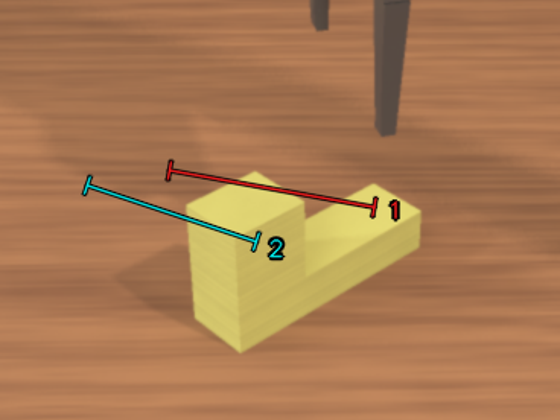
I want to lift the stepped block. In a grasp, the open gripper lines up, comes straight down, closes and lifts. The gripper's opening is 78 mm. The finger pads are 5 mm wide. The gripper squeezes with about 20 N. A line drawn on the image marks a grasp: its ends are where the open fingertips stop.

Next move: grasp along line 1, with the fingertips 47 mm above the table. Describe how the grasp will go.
It slips out as the fingers close.
